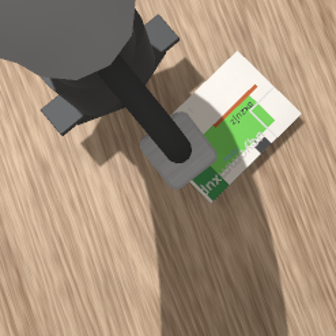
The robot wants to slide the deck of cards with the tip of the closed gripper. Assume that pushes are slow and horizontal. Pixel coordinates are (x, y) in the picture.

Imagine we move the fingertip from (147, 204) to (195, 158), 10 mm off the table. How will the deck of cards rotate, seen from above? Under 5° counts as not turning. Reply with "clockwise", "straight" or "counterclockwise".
straight
